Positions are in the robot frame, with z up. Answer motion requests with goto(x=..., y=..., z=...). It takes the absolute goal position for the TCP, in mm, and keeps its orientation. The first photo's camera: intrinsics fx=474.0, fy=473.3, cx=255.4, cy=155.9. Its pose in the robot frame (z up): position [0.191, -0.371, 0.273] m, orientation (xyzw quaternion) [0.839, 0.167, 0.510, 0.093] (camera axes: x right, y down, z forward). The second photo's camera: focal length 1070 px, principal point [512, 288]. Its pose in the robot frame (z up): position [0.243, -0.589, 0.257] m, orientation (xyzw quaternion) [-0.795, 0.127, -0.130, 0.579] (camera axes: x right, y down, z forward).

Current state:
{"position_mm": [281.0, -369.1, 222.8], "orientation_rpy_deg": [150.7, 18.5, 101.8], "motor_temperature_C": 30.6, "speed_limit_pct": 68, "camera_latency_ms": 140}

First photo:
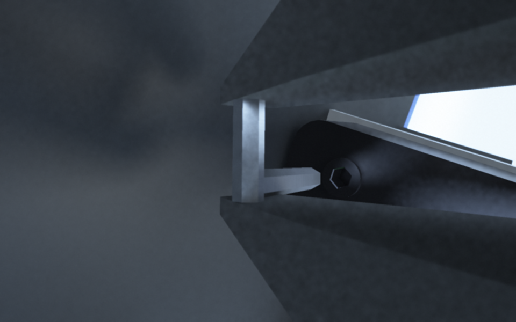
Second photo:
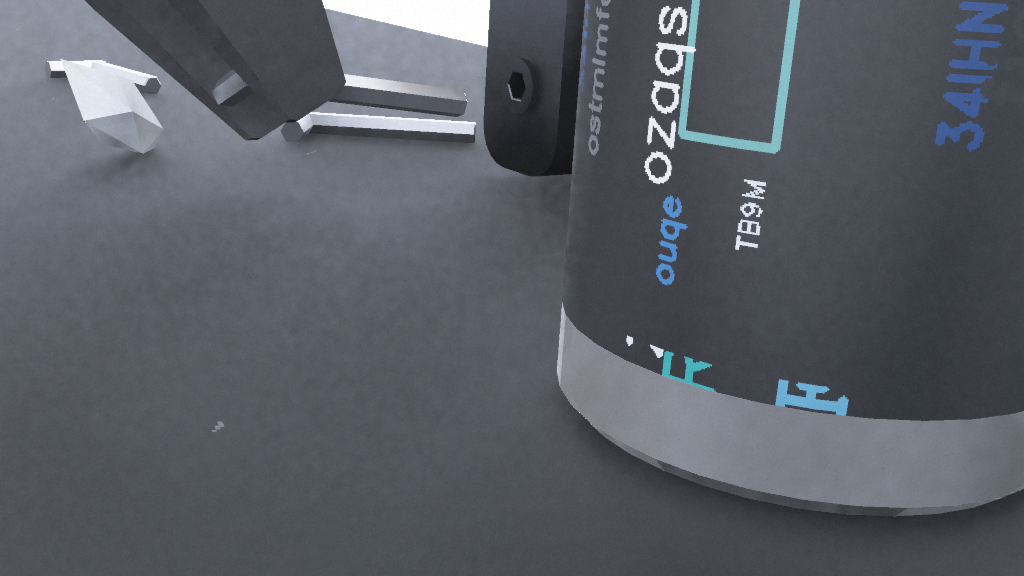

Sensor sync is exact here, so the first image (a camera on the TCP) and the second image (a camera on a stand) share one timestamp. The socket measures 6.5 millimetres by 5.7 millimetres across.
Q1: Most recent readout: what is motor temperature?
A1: 30.6 C

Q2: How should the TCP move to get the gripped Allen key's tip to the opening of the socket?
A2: goto(x=294.8, y=-365.5, z=226.3)

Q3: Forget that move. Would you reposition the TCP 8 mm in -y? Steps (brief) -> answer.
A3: Now at [281.0, -369.1, 222.8]
Move by [0.0, -8.0, 0.0]
x: 281.0 + 0.0 = 281.0
y: -369.1 - 8.0 = -377.1
z: 222.8 + 0.0 = 222.8
So: goto(x=281.0, y=-377.1, z=222.8)
